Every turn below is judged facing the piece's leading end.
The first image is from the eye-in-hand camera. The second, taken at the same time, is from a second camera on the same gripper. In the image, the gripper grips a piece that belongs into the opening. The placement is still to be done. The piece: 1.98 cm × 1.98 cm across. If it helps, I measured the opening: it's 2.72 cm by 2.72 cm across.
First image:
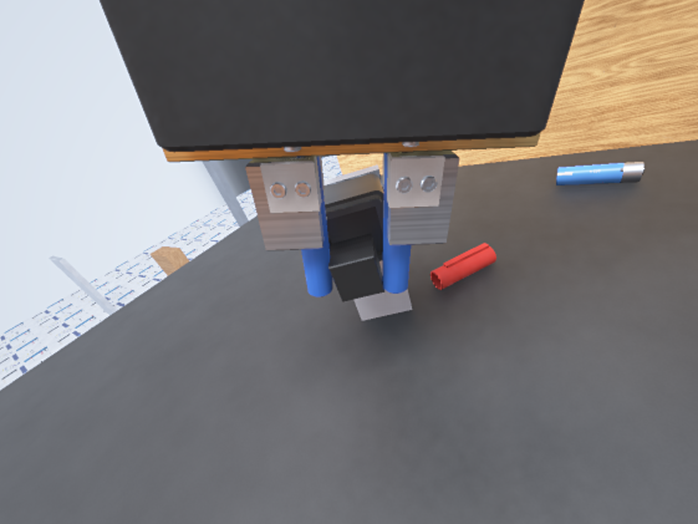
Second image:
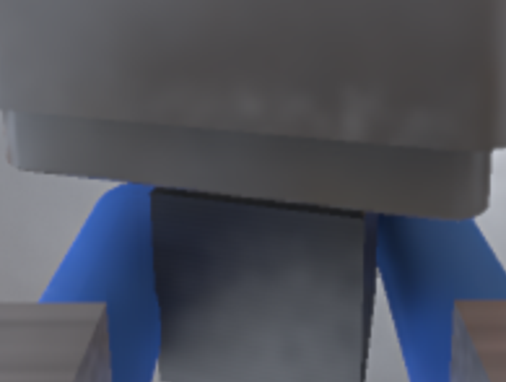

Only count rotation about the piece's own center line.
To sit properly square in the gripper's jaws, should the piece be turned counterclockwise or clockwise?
counterclockwise
